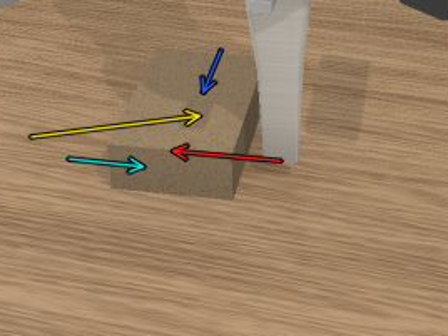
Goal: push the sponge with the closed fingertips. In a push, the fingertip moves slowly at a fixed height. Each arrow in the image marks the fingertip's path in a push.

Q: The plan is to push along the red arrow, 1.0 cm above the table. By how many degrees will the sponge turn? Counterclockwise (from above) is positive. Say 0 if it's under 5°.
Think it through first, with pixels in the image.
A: The push goes from [281, 160] to [173, 151].
In the image, it goes mostly left.
The center of mass is at [192, 119]. Projected to the push's height, it's at [192, 124].
The push's line passes below the center of mass.
Pushing left, below the center of mass, turns it clockwise.
Answer: -34
